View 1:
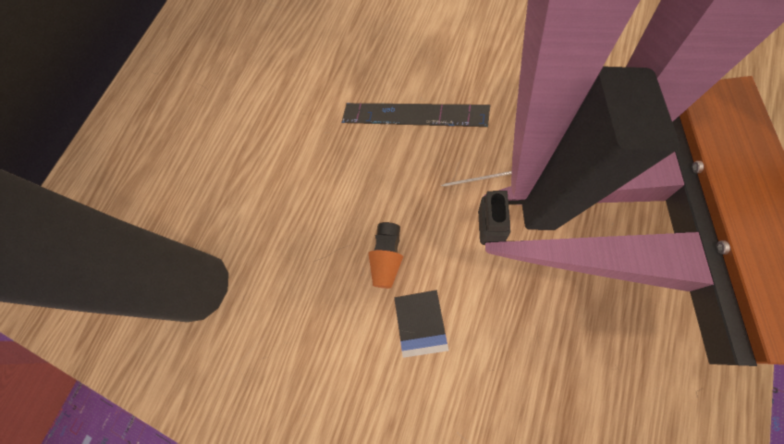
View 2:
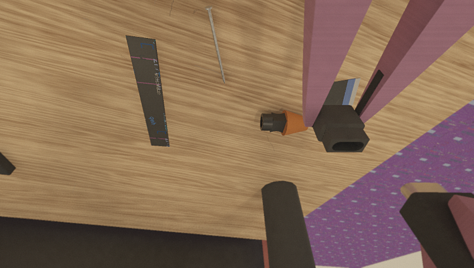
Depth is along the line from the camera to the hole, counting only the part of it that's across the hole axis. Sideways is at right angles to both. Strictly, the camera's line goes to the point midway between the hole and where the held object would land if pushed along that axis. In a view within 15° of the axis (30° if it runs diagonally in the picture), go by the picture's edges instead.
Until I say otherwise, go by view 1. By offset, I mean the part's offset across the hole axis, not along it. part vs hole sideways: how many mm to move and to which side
10.8 mm, left
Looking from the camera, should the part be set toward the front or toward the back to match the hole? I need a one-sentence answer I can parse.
It should be set toward the back.
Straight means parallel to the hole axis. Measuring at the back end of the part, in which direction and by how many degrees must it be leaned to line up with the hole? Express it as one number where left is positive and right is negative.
+8°
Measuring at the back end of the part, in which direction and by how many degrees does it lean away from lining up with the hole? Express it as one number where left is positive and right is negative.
-8°
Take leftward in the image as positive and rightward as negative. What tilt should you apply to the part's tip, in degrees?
-8°
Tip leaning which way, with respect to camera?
Toward the camera.
